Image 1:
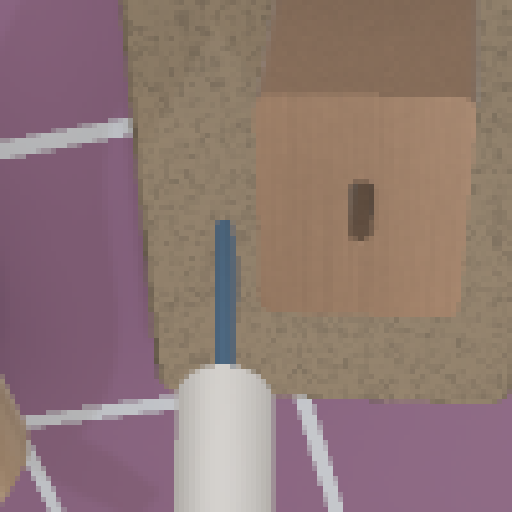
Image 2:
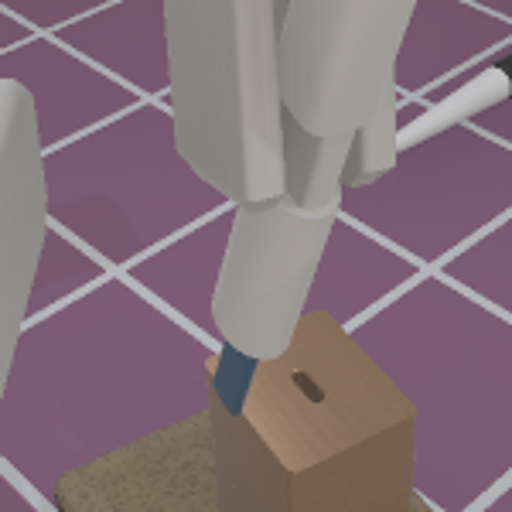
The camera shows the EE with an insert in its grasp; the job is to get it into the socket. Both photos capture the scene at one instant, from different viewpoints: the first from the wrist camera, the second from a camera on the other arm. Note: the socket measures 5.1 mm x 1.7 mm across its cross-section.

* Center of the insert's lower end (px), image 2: (226, 397)
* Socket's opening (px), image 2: (308, 385)
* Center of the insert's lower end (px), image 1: (226, 238)
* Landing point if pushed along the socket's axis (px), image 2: (228, 422)
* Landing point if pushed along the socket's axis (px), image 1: (231, 209)
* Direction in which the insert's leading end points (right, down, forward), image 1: [0.01, -0.92, 0.40]
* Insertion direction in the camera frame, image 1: [0.12, -0.76, 0.64]
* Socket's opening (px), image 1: (361, 212)
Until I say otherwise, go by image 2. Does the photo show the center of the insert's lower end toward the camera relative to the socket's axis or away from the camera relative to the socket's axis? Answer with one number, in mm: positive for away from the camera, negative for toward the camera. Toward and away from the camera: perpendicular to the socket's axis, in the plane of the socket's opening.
-5
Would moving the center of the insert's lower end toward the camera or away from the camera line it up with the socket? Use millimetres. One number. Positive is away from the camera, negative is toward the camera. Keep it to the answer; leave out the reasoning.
+5
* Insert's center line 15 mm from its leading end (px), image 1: (225, 412)
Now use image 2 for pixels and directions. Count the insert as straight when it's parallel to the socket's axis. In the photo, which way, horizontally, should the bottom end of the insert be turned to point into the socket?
Right
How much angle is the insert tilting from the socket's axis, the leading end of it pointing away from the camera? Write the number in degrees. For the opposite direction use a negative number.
+13
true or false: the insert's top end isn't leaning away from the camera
true
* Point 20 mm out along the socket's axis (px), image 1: (345, 388)
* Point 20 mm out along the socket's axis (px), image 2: (304, 241)
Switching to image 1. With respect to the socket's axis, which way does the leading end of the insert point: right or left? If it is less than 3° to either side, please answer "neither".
Left
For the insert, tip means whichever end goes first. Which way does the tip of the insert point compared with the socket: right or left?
Left
